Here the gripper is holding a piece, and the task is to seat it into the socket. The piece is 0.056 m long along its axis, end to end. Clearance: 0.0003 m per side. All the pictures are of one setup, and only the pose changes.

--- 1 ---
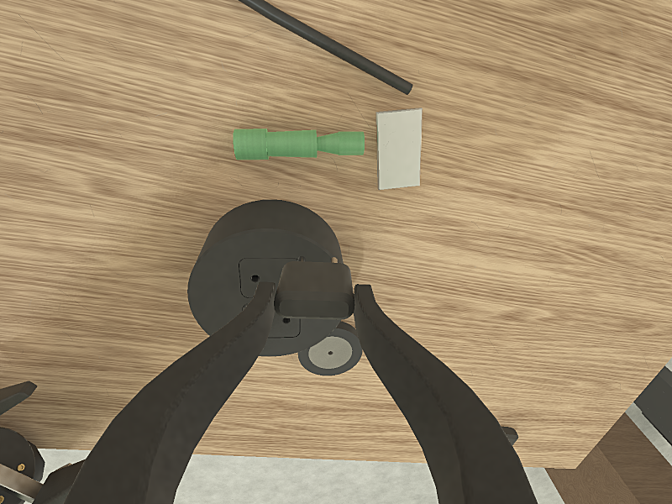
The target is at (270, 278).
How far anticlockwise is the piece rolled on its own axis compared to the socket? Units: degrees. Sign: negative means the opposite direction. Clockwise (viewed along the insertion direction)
0
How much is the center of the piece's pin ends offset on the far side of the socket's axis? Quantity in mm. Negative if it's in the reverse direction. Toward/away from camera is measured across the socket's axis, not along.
-18.8

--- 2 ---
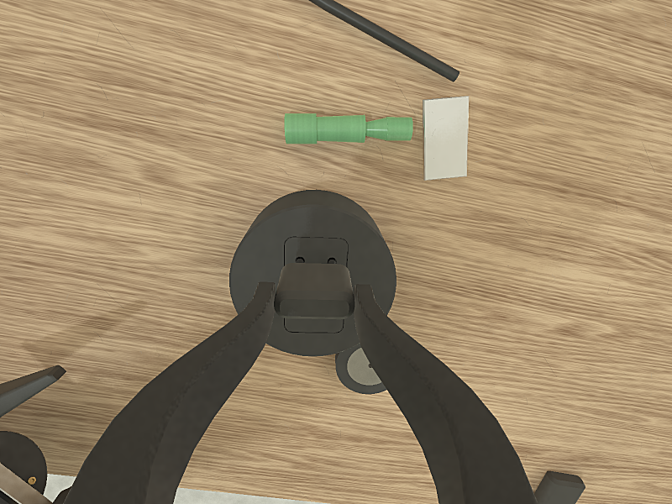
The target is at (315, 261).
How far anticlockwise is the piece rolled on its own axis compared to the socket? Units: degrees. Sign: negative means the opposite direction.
0
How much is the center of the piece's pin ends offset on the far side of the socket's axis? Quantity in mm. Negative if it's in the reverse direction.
0.0
